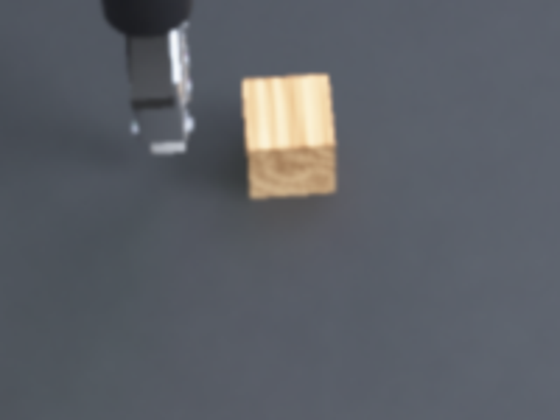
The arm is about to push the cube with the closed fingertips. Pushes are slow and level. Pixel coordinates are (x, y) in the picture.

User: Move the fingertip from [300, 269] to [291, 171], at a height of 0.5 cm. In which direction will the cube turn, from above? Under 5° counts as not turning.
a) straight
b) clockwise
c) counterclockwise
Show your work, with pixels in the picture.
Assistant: In the picture, it goes mostly up.
The center of mass is at [288, 136]. Projected to the push's height, it's at [289, 151].
The push's line passes through the center of mass.
Pushing up, through the center of mass, slides it with almost no turn.
Answer: a
